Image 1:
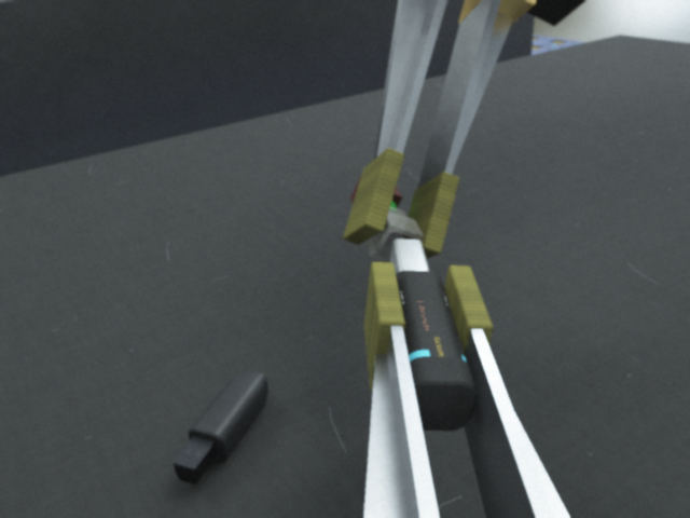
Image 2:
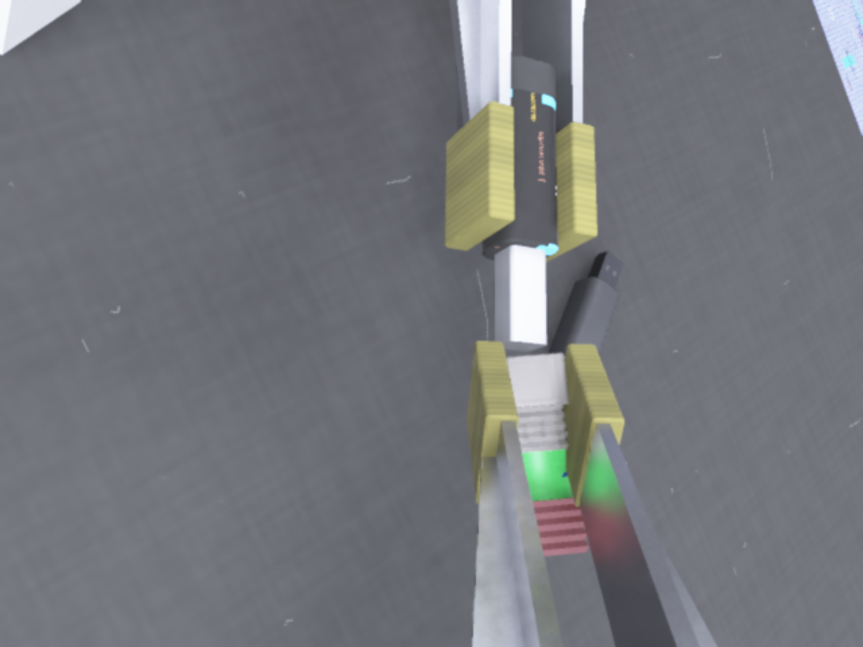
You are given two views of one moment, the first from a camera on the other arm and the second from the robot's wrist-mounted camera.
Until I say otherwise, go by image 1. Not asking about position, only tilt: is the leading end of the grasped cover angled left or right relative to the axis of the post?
Right

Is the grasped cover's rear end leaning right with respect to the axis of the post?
No

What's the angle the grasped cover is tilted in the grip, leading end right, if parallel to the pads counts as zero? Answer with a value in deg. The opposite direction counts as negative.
+6

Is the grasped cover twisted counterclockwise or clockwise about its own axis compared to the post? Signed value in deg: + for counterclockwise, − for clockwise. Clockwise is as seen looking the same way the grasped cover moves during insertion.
+20

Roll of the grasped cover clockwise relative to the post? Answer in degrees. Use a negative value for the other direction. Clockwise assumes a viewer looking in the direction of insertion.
-20

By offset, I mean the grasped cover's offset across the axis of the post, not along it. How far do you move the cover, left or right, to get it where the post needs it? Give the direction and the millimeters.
2.2 mm right

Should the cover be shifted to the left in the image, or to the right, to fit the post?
It should be shifted to the right.

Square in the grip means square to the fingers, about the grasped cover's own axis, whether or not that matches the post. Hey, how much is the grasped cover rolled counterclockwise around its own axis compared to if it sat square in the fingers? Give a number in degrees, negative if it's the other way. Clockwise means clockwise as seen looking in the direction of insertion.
0
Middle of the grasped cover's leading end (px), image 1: [398, 247]
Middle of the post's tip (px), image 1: [405, 252]
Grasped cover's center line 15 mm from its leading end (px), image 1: [388, 226]
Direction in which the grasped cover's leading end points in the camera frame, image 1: [0.15, 0.53, -0.84]
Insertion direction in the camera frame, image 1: [0.03, 0.53, -0.85]
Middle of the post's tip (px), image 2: [520, 346]
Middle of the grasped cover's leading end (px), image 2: [528, 359]
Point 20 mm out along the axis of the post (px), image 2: [521, 432]
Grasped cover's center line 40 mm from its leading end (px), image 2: [548, 534]
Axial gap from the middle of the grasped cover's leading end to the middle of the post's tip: 0.28 cm
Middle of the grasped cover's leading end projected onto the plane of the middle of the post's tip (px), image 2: [528, 347]
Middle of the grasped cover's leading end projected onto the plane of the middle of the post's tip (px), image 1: [398, 252]

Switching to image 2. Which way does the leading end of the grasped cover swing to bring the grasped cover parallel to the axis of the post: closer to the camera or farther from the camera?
Farther
